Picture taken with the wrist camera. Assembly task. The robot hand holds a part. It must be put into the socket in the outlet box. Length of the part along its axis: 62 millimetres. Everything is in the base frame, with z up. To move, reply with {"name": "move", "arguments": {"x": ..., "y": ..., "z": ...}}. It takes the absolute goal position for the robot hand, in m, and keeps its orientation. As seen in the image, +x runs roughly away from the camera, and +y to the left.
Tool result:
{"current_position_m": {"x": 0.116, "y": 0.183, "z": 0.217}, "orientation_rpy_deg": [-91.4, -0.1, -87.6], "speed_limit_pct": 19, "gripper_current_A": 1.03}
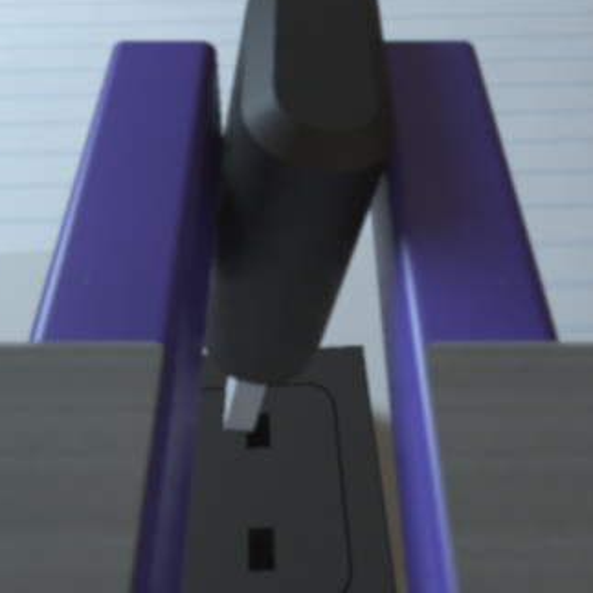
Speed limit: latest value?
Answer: 19%

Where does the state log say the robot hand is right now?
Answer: {"x": 0.116, "y": 0.183, "z": 0.217}

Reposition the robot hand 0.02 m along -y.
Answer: {"name": "move", "arguments": {"x": 0.116, "y": 0.163, "z": 0.217}}
